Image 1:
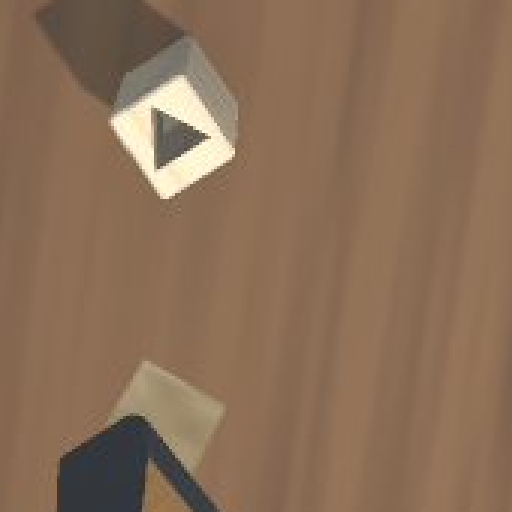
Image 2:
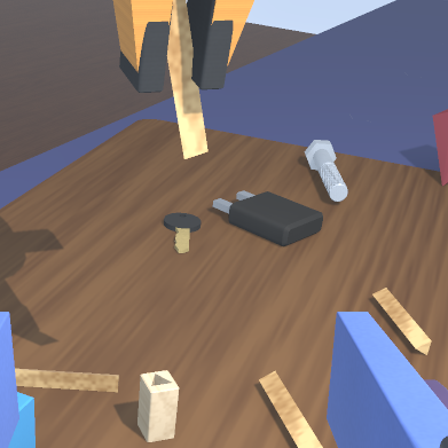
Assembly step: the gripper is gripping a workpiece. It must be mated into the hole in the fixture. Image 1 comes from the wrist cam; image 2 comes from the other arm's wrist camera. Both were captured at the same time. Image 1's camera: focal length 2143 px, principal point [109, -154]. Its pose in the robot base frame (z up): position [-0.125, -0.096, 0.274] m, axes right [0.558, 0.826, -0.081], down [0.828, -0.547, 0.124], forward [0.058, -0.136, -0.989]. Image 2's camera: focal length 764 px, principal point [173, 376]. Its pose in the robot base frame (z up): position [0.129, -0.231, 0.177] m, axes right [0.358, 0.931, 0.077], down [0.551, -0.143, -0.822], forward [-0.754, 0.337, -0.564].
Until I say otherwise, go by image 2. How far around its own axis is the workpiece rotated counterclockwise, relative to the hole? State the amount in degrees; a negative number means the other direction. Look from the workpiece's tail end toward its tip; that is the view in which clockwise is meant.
1
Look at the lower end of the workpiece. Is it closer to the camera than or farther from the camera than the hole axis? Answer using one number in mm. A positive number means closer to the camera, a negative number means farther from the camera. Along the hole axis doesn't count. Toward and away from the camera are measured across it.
1.1
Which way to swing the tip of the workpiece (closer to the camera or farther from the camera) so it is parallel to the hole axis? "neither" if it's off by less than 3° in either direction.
Closer
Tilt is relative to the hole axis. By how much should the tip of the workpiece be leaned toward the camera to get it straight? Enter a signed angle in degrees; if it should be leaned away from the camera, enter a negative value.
6°
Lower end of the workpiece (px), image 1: [174, 403]
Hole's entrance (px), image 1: [171, 138]
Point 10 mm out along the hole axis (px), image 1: [167, 160]
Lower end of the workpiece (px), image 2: [193, 153]
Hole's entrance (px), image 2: [159, 380]
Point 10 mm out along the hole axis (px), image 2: [161, 357]
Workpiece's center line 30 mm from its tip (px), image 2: [176, 47]
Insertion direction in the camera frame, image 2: [-0.08, 0.82, 0.56]
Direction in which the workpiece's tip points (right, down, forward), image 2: [0.17, 0.76, 0.63]
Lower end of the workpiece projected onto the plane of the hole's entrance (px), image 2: [171, 383]
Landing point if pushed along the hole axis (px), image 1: [209, 141]
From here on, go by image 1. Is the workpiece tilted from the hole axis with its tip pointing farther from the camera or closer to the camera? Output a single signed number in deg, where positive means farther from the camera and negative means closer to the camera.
-10
